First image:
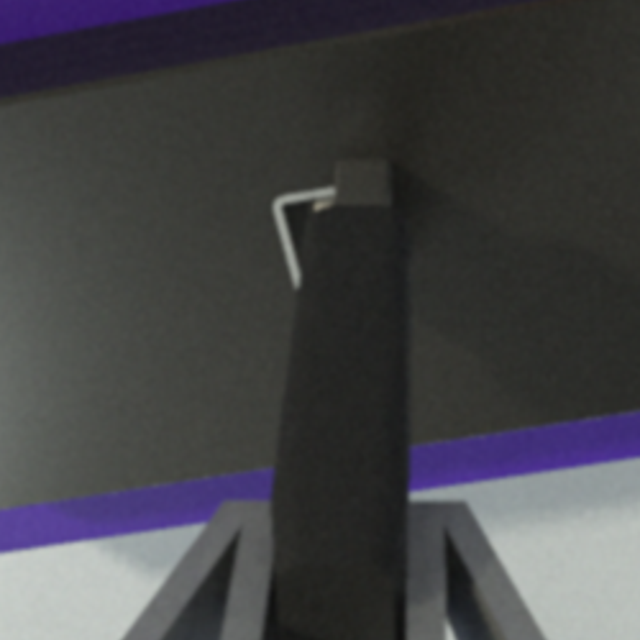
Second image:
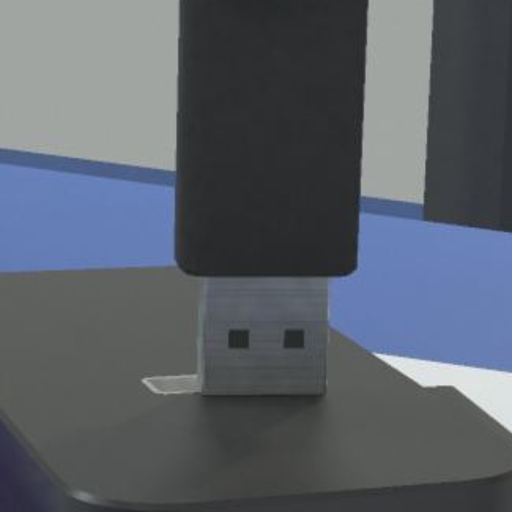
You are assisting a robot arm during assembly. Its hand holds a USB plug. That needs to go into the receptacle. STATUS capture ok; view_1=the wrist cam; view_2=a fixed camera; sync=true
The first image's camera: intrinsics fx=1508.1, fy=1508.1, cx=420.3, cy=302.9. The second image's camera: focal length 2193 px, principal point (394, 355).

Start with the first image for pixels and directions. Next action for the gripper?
Roll the USB plug 11° counterclockwise, as seen from its back end. Move the USB plug 3.3 mm left and 4.4 mm away from the camera. Then guide it straight in.
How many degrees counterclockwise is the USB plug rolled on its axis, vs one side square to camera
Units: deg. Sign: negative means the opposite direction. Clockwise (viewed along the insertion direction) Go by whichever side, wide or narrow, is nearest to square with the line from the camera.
4
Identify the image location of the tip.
(364, 220)
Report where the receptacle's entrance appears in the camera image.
(323, 259)
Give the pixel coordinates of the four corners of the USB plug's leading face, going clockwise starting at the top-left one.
(336, 159), (389, 159), (391, 279), (340, 279)
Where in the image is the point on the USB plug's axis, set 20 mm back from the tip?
(356, 350)
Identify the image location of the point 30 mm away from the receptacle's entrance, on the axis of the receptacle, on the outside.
(300, 473)
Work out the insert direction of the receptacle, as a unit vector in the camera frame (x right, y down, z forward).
[0.00, -0.54, 0.84]
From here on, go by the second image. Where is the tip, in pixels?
(261, 390)
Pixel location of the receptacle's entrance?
(215, 382)
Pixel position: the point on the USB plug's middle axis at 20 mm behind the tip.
(267, 185)
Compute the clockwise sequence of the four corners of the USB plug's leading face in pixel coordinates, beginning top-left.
(196, 385), (318, 384), (326, 396), (201, 397)
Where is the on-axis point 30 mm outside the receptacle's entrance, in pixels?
(223, 74)
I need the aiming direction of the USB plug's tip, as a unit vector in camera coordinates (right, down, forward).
[-0.05, 0.97, 0.24]
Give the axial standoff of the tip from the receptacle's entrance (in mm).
0.2
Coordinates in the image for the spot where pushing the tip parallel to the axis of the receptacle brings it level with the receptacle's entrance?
(261, 392)
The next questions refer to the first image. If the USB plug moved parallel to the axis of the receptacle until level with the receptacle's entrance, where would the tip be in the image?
(364, 219)
